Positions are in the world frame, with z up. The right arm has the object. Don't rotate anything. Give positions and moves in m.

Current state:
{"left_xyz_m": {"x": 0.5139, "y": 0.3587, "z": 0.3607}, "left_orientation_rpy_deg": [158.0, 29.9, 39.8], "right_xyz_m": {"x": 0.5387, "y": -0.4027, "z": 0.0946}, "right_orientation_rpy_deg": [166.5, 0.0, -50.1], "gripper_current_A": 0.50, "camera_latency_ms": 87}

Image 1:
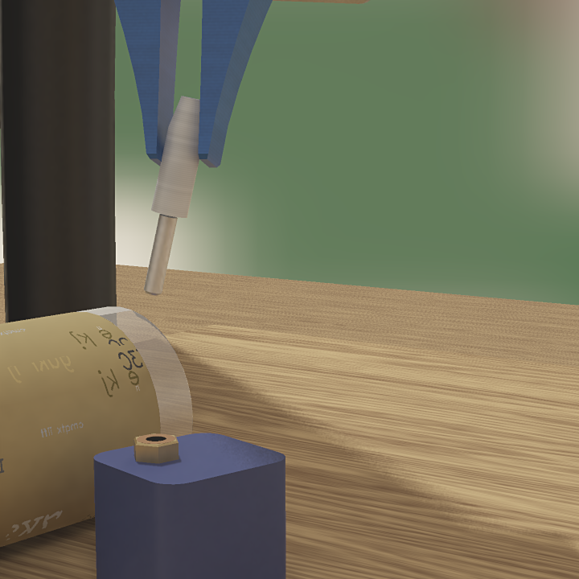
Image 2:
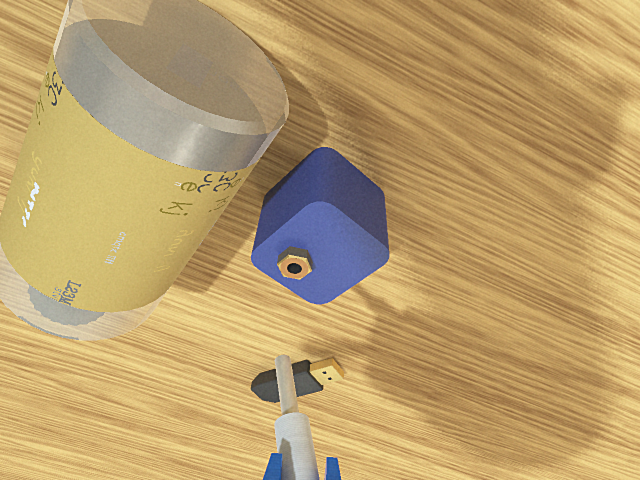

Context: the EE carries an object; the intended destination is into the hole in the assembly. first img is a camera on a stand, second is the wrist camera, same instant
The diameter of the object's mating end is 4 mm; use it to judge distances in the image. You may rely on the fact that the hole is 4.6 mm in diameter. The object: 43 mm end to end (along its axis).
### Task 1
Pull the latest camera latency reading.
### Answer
87 ms
